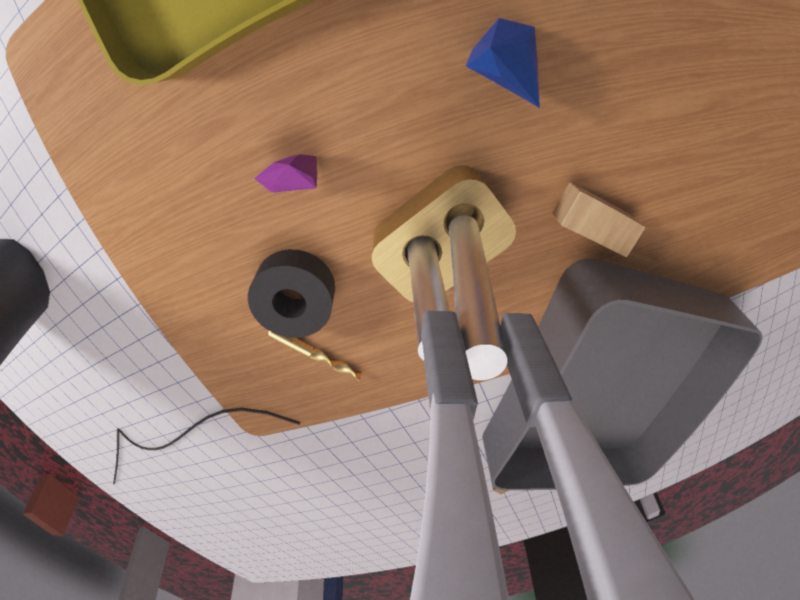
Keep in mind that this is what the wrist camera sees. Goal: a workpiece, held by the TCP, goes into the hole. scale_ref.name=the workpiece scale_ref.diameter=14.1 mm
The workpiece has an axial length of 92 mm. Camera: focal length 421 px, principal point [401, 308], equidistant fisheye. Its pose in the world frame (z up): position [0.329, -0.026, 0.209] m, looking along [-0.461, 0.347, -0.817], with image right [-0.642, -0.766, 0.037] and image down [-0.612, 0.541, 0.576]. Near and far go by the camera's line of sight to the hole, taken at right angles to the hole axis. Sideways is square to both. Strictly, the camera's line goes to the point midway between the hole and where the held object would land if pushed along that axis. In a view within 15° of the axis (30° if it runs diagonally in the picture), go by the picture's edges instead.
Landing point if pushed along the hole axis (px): [462, 224]
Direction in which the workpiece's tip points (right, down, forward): [0.06, -0.58, 0.81]
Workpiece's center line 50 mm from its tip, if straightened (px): [485, 285]
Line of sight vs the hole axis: 26°
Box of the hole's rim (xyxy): [445, 205, 481, 239]
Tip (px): [463, 228]
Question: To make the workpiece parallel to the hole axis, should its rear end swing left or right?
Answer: Right
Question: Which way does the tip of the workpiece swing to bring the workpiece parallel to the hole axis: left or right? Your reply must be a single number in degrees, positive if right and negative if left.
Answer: -5
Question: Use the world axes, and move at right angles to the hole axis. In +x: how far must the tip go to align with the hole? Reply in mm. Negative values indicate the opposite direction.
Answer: +0.3
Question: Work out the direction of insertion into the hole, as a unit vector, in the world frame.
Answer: [0.00, 0.00, -1.00]
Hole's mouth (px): [464, 222]
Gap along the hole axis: 4.8 mm
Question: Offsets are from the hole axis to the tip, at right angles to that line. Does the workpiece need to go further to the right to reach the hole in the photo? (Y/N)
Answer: Y
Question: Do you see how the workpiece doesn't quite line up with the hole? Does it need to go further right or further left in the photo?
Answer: It needs to go further right.
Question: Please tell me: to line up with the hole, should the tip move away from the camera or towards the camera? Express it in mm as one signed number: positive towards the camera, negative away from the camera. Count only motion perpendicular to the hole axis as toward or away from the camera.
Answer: +0.7
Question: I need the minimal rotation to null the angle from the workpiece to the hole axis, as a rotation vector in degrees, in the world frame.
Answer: [5, -3, 0]
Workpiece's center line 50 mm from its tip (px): [472, 285]
